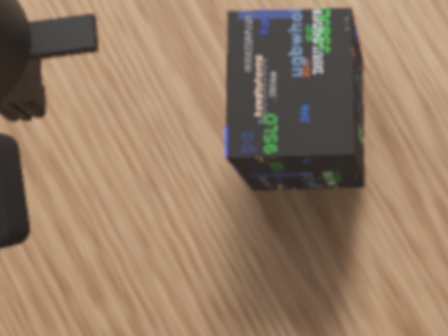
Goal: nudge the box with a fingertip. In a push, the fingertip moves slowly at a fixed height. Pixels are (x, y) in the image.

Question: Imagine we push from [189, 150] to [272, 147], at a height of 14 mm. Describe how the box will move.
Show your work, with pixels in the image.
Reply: In the image, it goes mostly right.
The center of mass is at [299, 103]. Projected to the push's height, it's at [305, 116].
The push's line passes below the center of mass.
Pushing right, below the center of mass, turns it counterclockwise.
Answer: It slides, and turns counterclockwise by about 15° (seen from above).
